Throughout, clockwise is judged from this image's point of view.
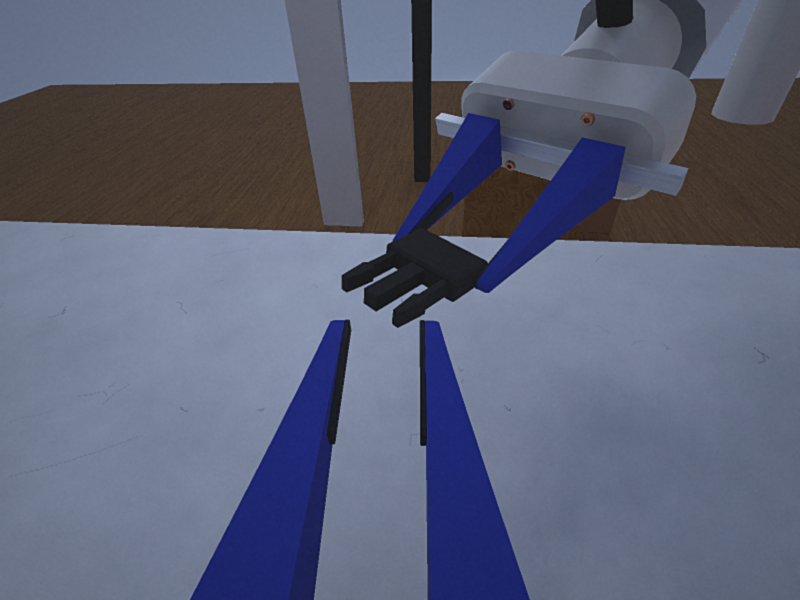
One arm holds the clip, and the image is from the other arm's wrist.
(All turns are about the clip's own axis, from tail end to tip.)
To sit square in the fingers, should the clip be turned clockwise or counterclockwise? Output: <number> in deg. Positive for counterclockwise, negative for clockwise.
4
